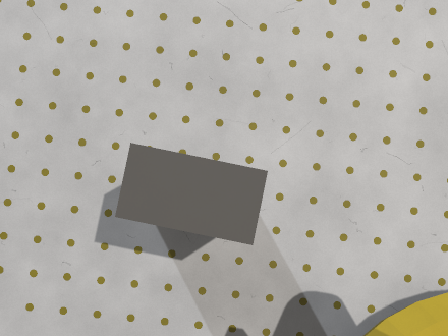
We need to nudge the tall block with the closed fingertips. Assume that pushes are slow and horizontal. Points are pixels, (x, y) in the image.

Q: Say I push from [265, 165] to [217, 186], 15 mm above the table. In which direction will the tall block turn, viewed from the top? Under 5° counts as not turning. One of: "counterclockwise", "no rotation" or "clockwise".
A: clockwise
